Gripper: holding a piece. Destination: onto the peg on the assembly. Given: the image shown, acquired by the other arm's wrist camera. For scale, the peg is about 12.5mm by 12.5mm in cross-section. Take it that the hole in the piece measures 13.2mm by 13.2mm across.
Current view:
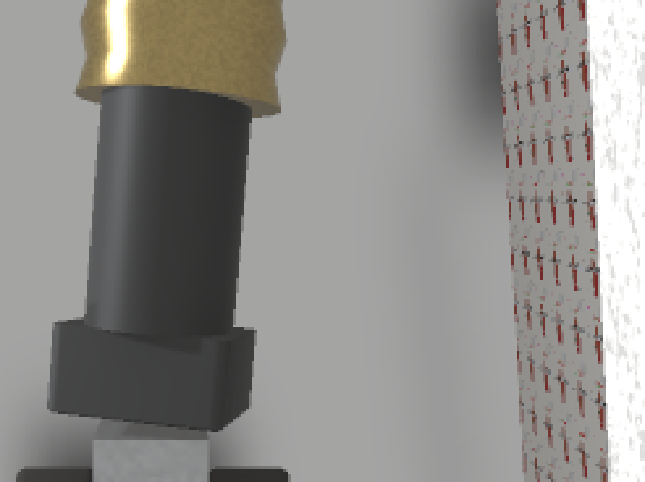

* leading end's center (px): x=153, y=410
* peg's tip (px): x=152, y=428
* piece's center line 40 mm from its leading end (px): x=181, y=61
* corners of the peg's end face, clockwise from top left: x=101, y=418, x=206, y=418, x=208, y=439, x=92, y=439
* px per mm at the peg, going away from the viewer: 1.7
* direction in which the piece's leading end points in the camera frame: [-0.08, 0.99, 0.06]
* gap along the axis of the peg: 2 mm
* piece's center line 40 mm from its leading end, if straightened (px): x=152, y=58
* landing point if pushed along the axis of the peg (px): x=153, y=425
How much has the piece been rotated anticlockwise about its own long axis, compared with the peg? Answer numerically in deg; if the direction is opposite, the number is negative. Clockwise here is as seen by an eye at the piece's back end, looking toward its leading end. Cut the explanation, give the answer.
-13
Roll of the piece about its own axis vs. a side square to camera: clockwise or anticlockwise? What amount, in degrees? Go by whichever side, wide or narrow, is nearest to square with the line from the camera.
clockwise, 14 degrees
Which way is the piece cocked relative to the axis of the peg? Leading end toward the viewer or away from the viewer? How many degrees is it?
toward, 1 degree
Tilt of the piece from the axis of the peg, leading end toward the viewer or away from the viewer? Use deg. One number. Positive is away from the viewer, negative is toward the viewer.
-1
